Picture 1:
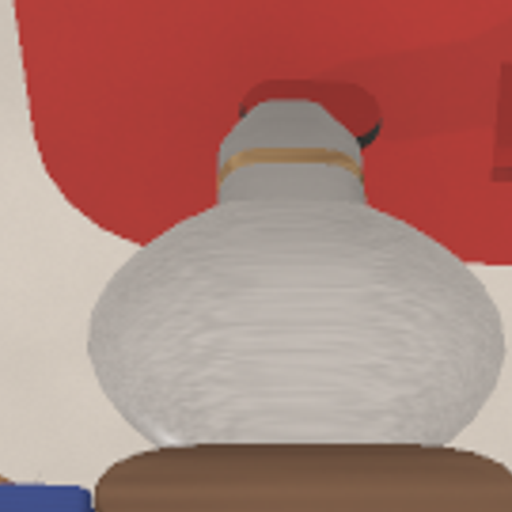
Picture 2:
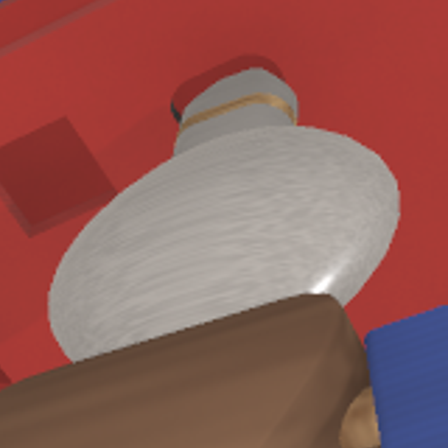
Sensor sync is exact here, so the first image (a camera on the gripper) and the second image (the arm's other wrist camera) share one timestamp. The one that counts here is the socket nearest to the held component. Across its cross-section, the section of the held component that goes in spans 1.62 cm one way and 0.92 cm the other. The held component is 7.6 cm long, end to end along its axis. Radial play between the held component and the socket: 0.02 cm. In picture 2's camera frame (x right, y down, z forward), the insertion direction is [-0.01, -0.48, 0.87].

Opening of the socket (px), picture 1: [310, 117]
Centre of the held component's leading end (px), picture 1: [288, 120]
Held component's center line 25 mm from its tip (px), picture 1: [294, 260]
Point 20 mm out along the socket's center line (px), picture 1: [297, 218]
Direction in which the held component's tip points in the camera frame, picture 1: [-0.04, -0.77, 0.63]
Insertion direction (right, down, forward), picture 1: [0.06, -0.73, 0.68]
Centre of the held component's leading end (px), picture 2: [243, 89]
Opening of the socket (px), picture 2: [227, 95]
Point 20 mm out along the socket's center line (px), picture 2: [232, 174]
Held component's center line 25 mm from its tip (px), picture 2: [227, 189]
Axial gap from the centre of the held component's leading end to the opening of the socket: 0.6 mm
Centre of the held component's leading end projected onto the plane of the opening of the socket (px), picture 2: [243, 87]
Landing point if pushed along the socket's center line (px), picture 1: [288, 117]
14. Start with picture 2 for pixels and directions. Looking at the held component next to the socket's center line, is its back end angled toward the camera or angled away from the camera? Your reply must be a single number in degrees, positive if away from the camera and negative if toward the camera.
-1
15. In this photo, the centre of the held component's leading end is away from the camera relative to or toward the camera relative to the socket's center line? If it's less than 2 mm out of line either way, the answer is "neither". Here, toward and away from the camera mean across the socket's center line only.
neither
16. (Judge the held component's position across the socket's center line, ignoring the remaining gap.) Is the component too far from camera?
No
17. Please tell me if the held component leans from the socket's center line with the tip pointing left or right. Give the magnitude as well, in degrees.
7 degrees right
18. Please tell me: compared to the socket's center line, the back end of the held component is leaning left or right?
Left
